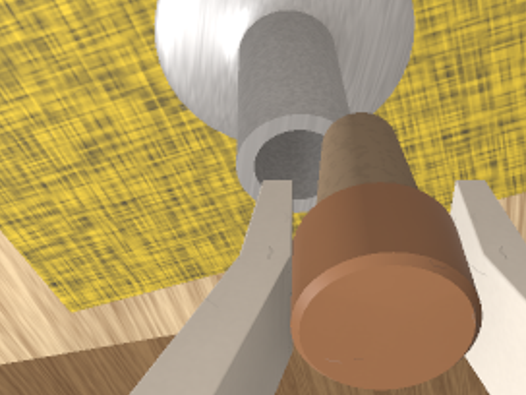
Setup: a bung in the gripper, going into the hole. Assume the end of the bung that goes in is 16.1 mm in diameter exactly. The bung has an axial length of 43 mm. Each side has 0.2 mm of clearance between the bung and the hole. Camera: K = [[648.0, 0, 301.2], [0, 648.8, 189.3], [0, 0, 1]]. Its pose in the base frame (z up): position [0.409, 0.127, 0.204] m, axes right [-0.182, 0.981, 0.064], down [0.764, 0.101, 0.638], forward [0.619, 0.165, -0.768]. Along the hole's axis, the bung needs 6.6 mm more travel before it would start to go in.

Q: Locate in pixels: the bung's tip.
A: (359, 146)
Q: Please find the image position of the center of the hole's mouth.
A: (298, 166)
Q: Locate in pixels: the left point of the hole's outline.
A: (254, 173)
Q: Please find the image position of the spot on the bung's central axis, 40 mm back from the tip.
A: (384, 313)
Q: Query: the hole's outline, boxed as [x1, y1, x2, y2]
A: [254, 129, 341, 199]
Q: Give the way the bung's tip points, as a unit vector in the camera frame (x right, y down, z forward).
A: [0.00, -0.56, 0.83]
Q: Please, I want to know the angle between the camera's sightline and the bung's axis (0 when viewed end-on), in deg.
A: 31°
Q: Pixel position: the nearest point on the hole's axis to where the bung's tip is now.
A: (300, 188)
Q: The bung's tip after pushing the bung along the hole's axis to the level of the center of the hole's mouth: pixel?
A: (354, 124)
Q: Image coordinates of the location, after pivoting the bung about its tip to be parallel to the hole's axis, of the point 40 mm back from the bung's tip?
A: (402, 334)
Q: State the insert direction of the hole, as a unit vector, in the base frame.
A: [0.00, 0.00, -1.00]
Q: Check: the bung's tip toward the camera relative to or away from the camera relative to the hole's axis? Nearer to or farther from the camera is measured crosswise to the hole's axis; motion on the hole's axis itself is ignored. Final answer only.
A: Toward
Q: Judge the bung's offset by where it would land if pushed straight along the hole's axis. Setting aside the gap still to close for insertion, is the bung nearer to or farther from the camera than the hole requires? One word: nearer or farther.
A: nearer
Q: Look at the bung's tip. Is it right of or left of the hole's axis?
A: Right
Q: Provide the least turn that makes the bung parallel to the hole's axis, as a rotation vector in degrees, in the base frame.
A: [-5, 5, 0]
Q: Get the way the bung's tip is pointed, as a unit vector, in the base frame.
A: [0.08, 0.08, -0.99]
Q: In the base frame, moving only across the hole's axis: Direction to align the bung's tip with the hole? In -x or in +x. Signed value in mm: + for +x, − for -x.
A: 11
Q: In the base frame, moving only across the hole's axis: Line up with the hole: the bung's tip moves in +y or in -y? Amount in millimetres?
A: -y, 8 mm
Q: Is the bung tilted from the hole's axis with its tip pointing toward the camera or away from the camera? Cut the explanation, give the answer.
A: Away
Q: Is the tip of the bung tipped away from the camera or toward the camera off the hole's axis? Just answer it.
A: Away
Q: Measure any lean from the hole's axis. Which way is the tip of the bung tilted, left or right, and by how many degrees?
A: Right, 3 degrees
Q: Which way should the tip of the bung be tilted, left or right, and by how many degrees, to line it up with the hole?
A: Left, 3 degrees
